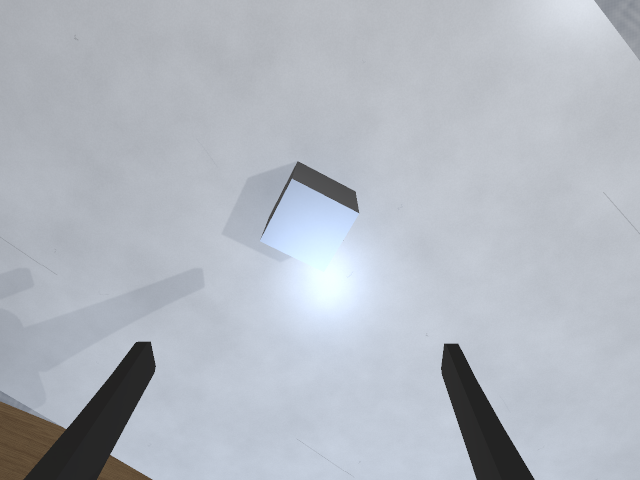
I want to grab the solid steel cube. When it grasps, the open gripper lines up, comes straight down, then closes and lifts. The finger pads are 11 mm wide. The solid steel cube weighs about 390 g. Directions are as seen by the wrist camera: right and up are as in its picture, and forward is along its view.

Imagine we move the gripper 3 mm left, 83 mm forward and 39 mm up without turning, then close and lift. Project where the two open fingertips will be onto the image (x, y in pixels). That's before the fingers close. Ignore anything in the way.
(214, 225) and (385, 224)

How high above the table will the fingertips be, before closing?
45 mm

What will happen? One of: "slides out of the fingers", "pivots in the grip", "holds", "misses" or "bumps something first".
misses
